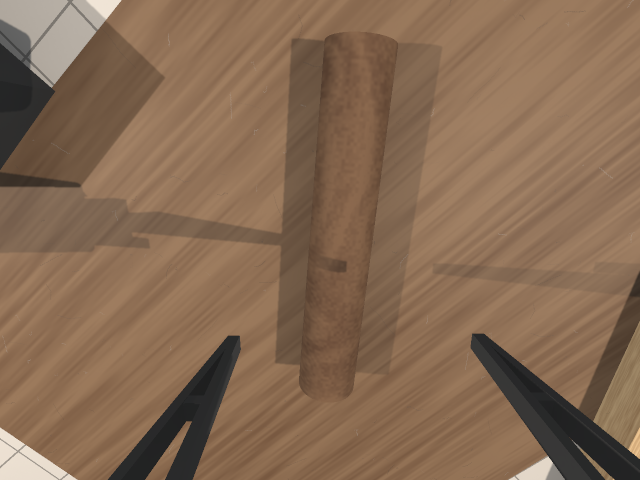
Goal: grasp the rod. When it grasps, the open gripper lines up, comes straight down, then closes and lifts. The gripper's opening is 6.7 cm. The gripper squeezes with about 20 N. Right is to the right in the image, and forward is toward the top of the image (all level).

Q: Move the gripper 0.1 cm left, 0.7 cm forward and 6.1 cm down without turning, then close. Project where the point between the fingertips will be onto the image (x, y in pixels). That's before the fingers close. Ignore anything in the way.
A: (341, 252)

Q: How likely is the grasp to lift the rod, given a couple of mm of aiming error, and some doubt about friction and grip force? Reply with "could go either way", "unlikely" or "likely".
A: likely
